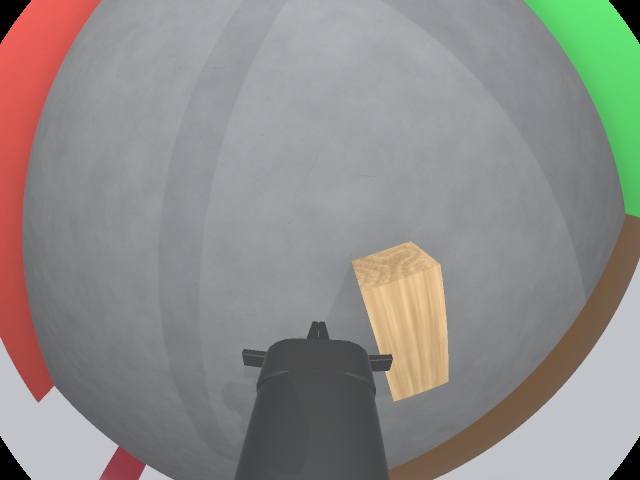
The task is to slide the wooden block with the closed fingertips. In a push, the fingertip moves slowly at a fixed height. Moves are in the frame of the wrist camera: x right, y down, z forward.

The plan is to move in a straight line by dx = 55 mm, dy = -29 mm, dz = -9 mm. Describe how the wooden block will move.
It slides, and turns clockwise by about 20° (seen from above).
